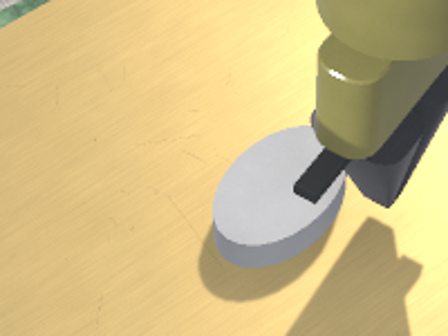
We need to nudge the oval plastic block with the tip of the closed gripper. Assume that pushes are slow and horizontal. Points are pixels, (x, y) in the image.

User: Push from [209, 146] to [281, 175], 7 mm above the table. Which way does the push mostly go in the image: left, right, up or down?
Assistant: right

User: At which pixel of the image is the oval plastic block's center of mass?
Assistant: [280, 195]

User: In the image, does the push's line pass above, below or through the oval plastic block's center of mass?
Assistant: Above it

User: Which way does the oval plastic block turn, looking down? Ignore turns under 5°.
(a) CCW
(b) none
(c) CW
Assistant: c
